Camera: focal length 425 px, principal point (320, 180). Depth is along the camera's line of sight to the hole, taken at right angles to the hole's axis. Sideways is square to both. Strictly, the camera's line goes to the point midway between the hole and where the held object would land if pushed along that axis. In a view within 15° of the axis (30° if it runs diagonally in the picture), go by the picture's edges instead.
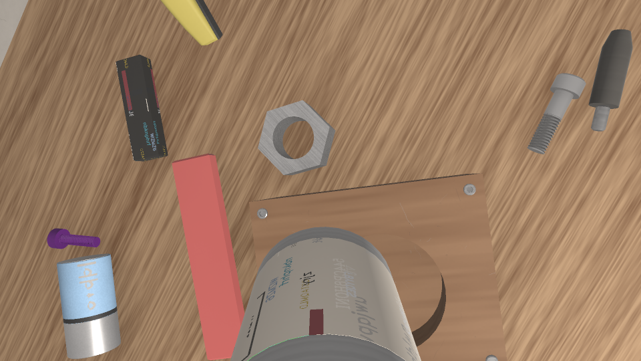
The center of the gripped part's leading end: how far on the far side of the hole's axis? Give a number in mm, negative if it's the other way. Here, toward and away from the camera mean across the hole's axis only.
-1
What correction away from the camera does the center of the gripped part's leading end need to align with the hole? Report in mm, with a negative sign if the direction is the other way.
1
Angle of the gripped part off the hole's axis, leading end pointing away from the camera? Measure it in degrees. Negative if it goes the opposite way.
-9.1
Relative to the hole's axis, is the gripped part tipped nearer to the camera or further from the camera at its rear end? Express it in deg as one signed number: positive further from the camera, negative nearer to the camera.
9.1
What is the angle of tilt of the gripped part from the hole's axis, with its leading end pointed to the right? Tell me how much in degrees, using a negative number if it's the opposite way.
-15.9
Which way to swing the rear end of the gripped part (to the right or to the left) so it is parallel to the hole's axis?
left
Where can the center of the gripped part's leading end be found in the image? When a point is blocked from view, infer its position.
(324, 288)
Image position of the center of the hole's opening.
(383, 294)
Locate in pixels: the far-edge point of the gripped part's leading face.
(300, 338)
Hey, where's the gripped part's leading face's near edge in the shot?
(349, 235)
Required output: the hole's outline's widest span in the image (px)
124 px
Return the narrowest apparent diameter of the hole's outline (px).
116 px
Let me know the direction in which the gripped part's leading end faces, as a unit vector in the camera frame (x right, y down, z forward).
[0.00, -0.26, 0.97]
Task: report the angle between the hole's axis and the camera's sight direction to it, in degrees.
15.7°
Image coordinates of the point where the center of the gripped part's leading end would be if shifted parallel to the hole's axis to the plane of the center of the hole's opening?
(337, 270)
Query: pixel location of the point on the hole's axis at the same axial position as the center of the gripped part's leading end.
(379, 317)
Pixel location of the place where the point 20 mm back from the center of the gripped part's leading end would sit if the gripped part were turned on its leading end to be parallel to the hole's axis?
(311, 306)
